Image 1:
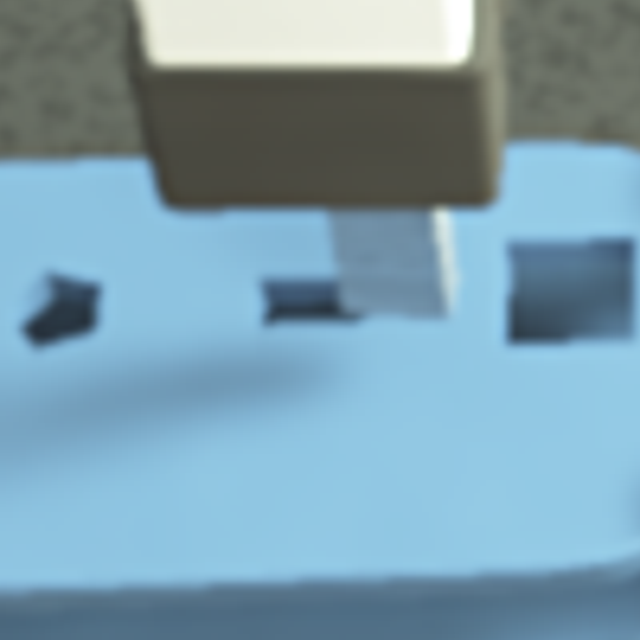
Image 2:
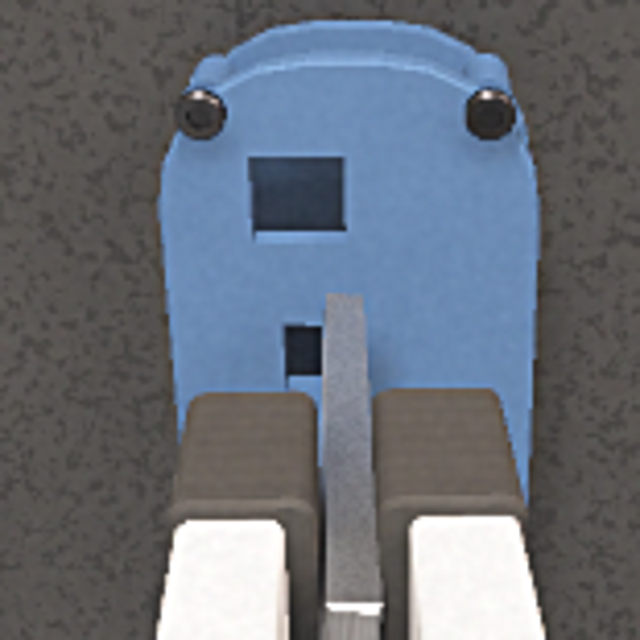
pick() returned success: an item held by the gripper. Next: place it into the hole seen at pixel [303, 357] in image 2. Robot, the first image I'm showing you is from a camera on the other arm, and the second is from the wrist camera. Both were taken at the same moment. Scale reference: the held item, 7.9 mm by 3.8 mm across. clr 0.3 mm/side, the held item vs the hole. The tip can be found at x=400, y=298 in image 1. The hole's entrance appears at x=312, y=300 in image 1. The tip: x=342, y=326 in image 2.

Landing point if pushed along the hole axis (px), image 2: x=345, y=298
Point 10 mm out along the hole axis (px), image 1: x=292, y=215
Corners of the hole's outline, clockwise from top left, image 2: x=282, y=324, x=322, y=325, x=324, y=390, x=285, y=389
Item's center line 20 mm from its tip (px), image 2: x=344, y=431

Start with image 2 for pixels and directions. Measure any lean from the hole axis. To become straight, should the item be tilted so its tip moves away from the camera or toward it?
It should be tilted so its tip moves toward the camera.
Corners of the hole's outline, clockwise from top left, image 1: x=258, y=279, x=370, y=275, x=367, y=321, x=254, y=325
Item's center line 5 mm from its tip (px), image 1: x=394, y=260
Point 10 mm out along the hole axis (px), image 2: x=295, y=409

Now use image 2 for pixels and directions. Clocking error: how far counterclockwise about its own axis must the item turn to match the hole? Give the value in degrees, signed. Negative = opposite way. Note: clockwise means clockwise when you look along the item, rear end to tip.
5

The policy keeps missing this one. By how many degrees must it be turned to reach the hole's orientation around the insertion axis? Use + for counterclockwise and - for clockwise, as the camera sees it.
5°
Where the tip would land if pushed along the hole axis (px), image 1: x=410, y=346

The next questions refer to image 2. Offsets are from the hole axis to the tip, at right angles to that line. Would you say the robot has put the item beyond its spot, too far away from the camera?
No

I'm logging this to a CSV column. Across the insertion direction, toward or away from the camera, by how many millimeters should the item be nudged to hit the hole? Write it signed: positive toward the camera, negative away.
-8
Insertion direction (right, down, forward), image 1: [0.03, 0.58, 0.81]
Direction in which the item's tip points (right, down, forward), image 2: [0.01, -0.35, 0.94]

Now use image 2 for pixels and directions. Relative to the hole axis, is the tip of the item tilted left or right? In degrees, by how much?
4° left

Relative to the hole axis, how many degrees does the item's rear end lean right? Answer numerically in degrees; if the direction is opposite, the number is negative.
4
